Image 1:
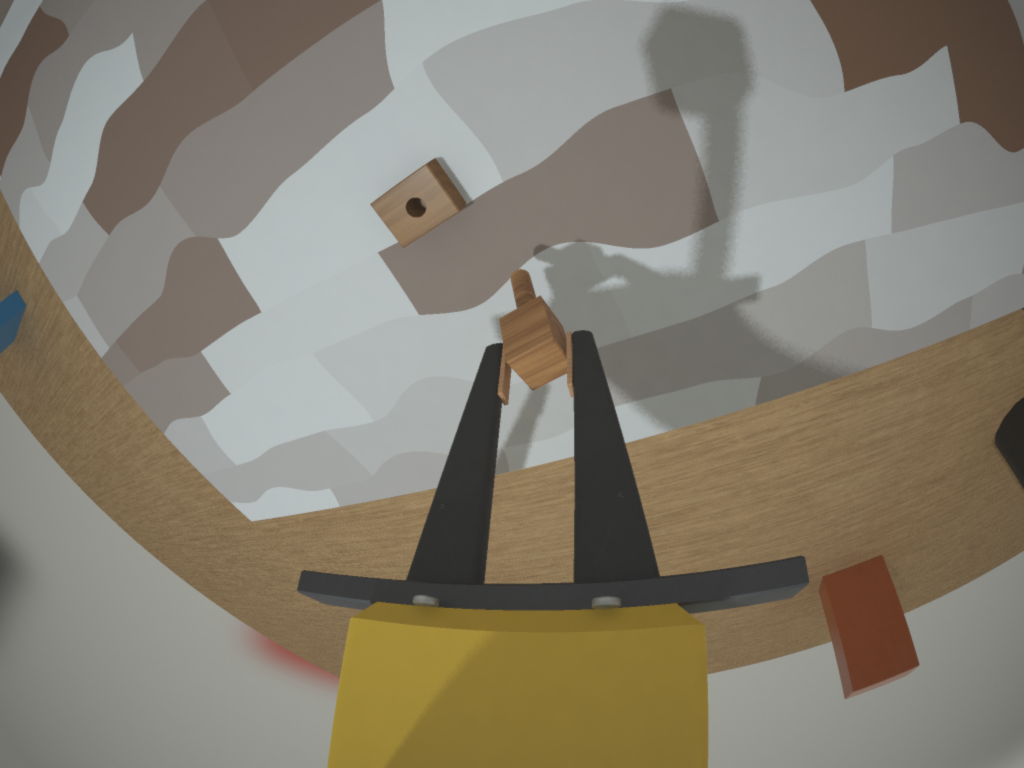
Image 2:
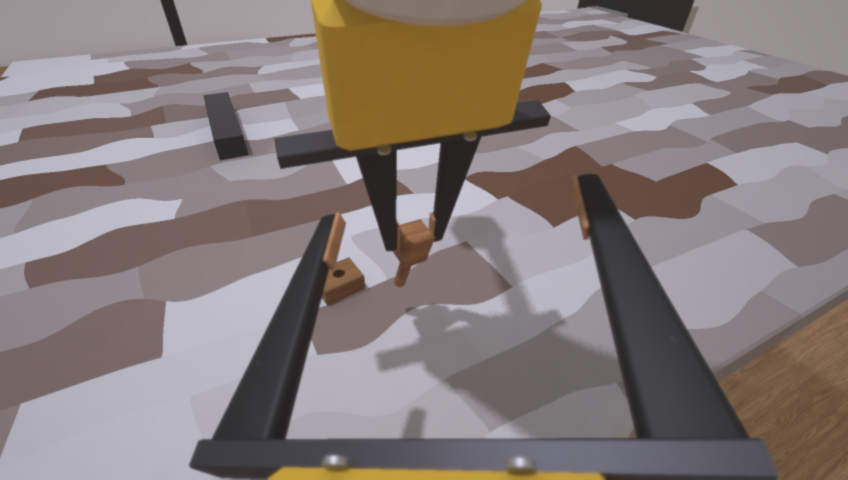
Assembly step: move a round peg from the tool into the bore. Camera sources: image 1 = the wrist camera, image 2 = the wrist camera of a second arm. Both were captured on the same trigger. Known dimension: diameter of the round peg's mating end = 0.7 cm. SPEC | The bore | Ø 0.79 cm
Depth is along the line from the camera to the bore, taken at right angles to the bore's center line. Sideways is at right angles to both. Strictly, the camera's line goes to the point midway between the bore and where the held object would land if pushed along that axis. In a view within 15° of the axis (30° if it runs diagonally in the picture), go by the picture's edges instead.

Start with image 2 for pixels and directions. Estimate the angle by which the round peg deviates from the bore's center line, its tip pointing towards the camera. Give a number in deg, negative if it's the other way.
-10
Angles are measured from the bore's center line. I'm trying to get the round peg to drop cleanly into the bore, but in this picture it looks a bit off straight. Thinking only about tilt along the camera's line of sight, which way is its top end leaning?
Toward the camera
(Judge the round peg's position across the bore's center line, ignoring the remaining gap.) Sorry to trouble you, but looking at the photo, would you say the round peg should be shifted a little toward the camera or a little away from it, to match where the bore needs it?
away
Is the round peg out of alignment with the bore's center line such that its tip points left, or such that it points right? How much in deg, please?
Left, 11°
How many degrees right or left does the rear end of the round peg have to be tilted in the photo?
11° left.
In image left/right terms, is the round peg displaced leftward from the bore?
No
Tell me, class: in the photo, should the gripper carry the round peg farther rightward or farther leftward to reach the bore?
It should carry it farther leftward.
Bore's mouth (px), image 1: (415, 207)
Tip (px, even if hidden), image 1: (520, 276)
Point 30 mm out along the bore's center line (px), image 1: (388, 234)
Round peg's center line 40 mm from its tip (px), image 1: (539, 352)
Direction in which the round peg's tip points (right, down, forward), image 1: [-0.12, -0.71, 0.69]
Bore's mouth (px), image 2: (338, 273)
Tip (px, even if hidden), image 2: (399, 283)
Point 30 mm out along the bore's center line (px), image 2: (333, 237)
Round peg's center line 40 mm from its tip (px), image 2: (414, 238)
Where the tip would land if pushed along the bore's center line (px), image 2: (399, 297)
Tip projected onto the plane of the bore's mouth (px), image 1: (522, 263)
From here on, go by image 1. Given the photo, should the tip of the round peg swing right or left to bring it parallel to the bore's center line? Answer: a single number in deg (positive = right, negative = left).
15
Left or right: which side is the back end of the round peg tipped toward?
Right
